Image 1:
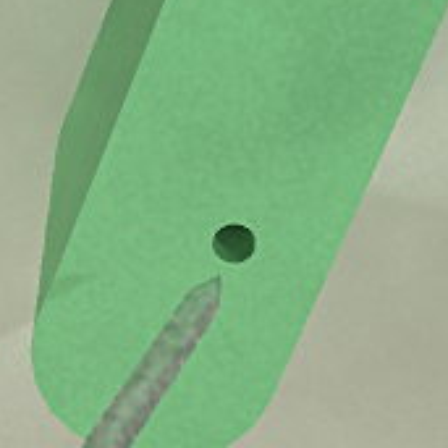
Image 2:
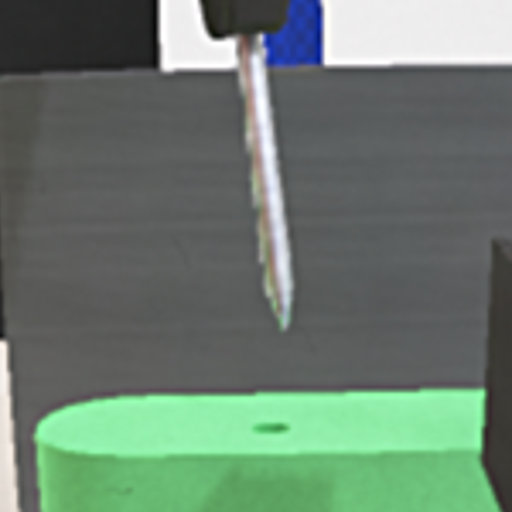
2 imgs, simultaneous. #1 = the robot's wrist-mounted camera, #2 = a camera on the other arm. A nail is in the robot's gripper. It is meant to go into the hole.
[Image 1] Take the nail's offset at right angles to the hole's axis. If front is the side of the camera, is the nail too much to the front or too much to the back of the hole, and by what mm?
Too much to the front, 2.6 mm.
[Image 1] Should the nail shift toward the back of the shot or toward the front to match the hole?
Toward the back
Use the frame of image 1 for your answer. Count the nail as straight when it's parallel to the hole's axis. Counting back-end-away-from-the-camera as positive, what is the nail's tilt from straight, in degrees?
-3 degrees
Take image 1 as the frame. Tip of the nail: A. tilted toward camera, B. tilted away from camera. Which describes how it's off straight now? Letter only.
B
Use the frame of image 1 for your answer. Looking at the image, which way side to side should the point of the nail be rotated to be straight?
Left
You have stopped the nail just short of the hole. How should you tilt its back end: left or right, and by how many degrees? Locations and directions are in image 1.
Right, 20°
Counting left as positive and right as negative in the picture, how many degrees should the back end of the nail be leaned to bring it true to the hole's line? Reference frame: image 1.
-20°
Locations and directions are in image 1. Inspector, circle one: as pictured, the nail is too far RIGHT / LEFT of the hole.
Left
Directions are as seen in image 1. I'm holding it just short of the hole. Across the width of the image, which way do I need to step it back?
To the right.
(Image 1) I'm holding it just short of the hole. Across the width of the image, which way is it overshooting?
To the left.
